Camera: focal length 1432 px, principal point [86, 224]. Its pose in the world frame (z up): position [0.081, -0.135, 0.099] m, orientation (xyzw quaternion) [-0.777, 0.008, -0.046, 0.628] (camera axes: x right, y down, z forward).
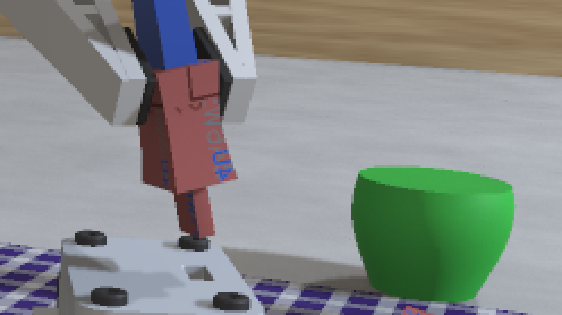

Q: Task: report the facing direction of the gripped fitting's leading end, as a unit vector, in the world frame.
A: [0.24, -0.02, -0.97]
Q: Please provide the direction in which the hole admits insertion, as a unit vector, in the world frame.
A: [0.00, 0.00, -1.00]
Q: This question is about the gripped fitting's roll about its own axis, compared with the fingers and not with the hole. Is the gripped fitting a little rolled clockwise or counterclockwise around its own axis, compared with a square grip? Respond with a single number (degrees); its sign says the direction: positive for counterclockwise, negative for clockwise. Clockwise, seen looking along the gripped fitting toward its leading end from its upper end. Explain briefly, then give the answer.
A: Across its leading end, its midline runs from [190, 235] to [204, 231]
Square in the fingers, that would run from [190, 235] to [204, 231]
So it's rolled about 0°
Final answer: 0
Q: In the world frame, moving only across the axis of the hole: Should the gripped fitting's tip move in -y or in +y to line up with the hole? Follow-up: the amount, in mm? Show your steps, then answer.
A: Move right ≈ 0.6 mm, along [0.99, -0.16, 0.00]
Move away from the camera ≈ 1.7 mm, along [0.16, 0.99, 0.00]
y: 0.6 × -0.16 + 1.7 × 0.99 = 1.6 mm
Final answer: 1.6 mm +y
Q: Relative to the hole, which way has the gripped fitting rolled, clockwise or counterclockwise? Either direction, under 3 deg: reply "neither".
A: Counterclockwise
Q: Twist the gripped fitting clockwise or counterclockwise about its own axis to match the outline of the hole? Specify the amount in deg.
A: 14 deg clockwise
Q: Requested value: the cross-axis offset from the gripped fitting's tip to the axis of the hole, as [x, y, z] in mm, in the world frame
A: [0.9, 1.6, 0.0]
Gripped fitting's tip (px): [197, 233]
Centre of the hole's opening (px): [197, 272]
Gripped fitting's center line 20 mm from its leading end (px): [178, 123]
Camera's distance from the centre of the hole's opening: 25.9 cm
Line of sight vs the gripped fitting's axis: 77 deg
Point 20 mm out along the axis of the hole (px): [206, 163]
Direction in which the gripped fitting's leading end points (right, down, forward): [0.18, 0.96, 0.20]
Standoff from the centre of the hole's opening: 7.6 mm
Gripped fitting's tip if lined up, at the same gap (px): [201, 231]
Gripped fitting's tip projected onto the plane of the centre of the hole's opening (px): [194, 274]
